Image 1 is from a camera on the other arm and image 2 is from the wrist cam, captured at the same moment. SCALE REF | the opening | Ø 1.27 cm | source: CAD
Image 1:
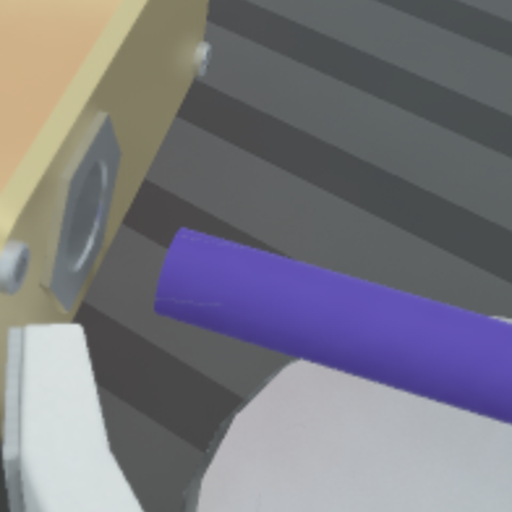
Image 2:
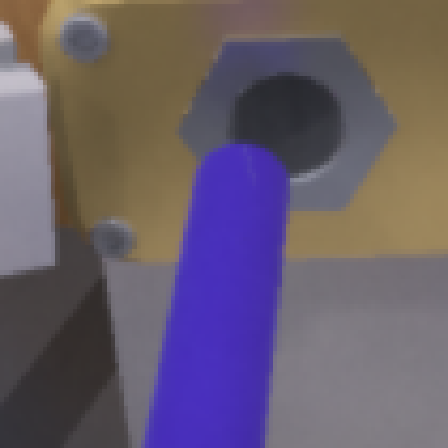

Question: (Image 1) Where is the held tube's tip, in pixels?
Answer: [170, 271]
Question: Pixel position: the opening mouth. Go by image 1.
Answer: [87, 216]
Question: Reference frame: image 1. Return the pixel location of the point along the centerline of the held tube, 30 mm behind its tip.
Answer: [439, 352]
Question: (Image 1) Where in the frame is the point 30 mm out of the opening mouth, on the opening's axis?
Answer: [342, 284]
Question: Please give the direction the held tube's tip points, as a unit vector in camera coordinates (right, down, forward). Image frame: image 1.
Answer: [-0.92, -0.29, 0.24]
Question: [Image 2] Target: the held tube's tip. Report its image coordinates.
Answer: [242, 186]
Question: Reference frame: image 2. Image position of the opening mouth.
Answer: [287, 129]
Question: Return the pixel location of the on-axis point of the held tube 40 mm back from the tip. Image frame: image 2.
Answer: [207, 424]
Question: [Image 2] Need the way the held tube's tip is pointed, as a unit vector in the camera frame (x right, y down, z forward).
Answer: [0.04, -0.66, 0.75]
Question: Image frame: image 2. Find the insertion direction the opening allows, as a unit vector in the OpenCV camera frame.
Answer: [0.00, -0.67, 0.74]
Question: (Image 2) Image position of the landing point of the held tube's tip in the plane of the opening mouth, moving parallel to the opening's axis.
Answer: [245, 133]
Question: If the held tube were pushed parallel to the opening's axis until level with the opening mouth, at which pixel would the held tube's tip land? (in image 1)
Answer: [73, 244]
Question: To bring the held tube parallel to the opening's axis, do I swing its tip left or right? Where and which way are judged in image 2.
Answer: left
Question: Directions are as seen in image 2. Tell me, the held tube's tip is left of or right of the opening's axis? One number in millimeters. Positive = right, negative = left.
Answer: -4.6
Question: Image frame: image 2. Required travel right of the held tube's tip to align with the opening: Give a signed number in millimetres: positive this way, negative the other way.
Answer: +4.6
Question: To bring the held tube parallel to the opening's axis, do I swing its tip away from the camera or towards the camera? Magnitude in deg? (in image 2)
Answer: 0°
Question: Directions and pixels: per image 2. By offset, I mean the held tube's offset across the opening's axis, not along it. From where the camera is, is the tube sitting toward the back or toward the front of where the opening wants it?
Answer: back
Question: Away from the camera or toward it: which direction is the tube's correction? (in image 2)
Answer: Toward the camera.
